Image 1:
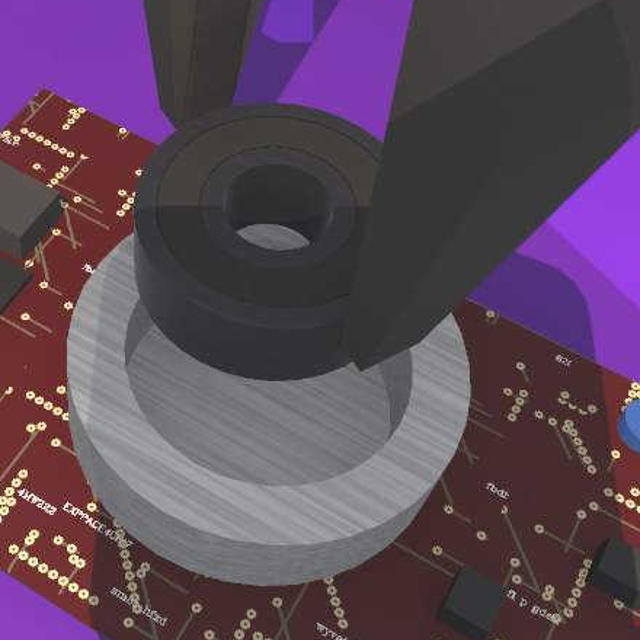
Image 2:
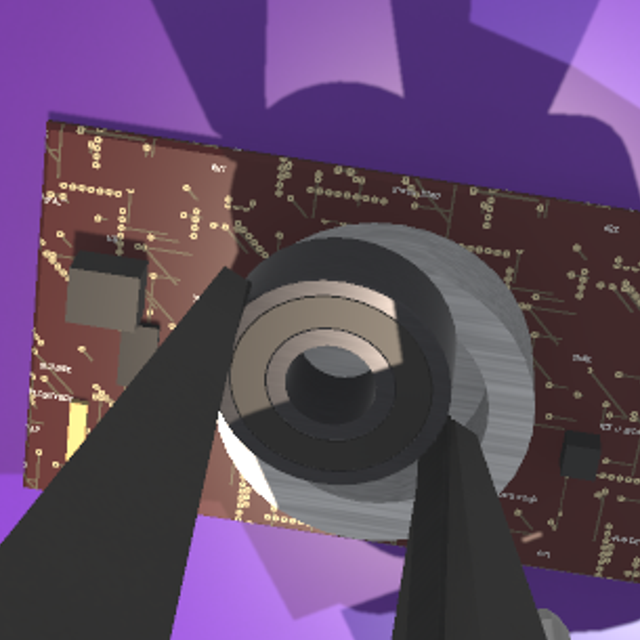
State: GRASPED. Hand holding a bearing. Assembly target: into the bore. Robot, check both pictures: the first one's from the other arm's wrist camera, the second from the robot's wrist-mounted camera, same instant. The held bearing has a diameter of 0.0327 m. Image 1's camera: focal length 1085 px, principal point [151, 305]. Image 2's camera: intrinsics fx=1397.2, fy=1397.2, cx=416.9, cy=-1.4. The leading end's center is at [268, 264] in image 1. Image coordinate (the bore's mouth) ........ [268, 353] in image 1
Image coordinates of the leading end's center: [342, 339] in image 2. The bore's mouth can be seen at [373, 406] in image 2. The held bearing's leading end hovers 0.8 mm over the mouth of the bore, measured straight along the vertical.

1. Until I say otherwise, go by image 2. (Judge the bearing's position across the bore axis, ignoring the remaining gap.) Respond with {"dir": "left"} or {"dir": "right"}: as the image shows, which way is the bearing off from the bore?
{"dir": "left"}

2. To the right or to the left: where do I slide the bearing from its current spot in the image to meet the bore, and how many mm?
To the right, 6.1 mm

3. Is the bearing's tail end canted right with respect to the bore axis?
No

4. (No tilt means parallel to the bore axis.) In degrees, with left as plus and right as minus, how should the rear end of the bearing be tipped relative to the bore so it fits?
-1.9°

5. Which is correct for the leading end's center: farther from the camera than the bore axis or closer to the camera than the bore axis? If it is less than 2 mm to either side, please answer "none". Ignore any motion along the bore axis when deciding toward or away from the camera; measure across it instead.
Closer

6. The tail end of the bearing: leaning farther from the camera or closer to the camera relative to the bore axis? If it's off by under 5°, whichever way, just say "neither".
neither
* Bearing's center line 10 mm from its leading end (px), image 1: [277, 212]
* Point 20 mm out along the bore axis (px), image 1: [296, 249]
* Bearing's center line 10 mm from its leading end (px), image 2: [331, 380]
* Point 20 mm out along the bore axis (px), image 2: [361, 495]
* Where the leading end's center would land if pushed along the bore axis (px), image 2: [342, 336]
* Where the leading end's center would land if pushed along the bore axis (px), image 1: [267, 268]
